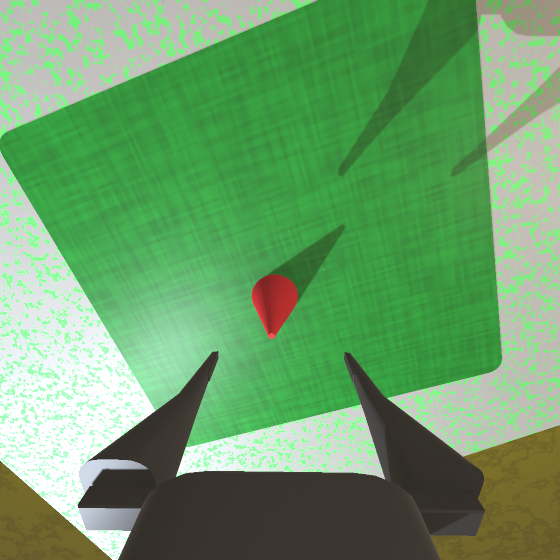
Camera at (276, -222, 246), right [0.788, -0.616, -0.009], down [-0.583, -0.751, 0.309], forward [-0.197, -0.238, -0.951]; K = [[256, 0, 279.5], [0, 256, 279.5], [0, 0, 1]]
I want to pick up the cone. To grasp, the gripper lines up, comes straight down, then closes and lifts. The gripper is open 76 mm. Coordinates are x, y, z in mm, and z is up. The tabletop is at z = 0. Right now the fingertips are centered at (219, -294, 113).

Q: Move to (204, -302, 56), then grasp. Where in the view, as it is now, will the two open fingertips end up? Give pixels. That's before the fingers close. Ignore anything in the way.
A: (227, 331) and (318, 331)

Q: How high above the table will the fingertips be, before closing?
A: 56 mm

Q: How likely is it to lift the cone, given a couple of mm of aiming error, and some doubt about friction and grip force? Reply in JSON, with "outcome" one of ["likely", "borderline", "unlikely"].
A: {"outcome": "unlikely"}
